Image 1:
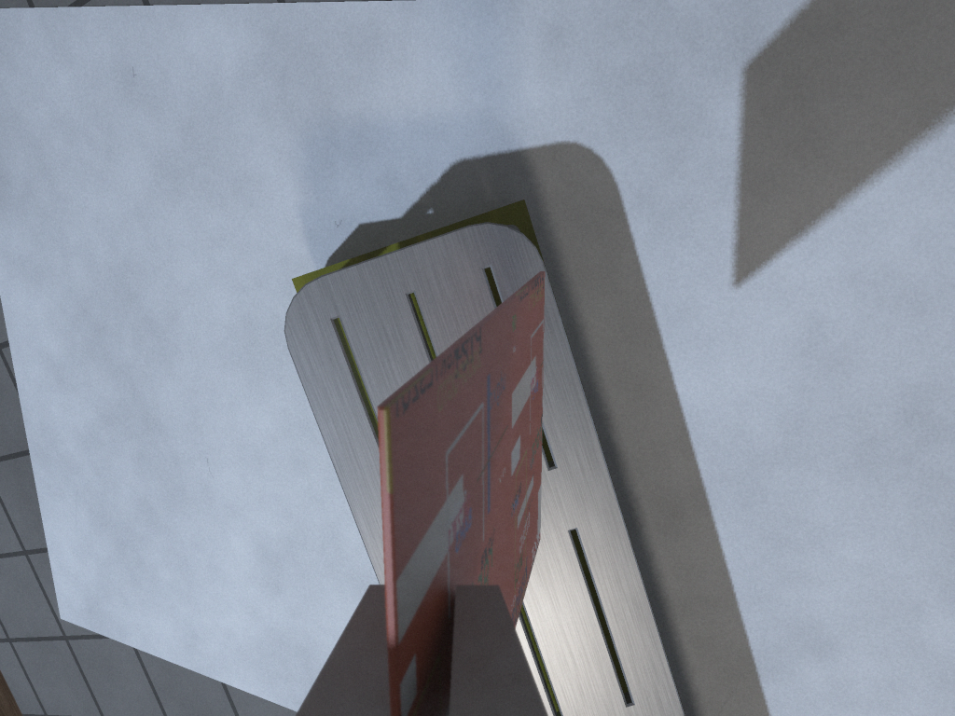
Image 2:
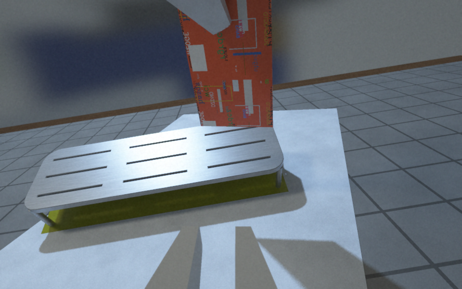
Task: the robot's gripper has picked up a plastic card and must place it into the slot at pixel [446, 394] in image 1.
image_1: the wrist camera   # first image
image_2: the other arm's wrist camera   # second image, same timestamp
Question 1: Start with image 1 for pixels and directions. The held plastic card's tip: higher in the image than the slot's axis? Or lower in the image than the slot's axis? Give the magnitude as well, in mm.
Higher, 7.2 mm
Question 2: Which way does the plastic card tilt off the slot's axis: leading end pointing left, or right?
Right
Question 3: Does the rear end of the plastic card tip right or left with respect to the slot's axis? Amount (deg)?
Left, 12 degrees
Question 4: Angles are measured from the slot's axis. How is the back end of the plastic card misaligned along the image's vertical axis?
Tilted down
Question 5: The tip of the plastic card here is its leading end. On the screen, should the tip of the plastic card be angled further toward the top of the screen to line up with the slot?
No
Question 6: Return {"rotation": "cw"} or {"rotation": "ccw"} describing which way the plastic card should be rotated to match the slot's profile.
{"rotation": "ccw"}
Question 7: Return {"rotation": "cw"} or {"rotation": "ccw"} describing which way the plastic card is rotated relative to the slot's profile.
{"rotation": "cw"}
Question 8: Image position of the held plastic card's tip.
(540, 410)
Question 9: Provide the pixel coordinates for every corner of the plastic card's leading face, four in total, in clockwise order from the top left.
(540, 278), (544, 278), (540, 531), (536, 531)
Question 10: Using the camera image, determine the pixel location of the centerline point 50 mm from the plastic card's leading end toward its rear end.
(488, 528)
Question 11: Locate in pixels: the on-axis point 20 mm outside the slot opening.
(441, 414)
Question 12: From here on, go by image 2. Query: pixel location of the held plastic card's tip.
(235, 126)
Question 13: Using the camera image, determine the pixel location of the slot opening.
(235, 145)
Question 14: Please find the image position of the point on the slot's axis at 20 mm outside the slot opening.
(234, 129)
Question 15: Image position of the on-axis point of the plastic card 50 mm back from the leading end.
(228, 57)
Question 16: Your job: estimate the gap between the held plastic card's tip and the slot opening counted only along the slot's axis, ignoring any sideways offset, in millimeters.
43.5 mm
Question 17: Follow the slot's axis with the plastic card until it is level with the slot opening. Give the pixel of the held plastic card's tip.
(240, 163)
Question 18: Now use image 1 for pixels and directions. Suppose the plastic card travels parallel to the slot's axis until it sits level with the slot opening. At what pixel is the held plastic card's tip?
(527, 367)
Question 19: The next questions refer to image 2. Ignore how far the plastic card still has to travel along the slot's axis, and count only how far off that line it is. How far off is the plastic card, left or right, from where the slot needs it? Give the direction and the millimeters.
1.7 mm right
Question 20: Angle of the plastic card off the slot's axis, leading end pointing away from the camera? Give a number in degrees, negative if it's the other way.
-12
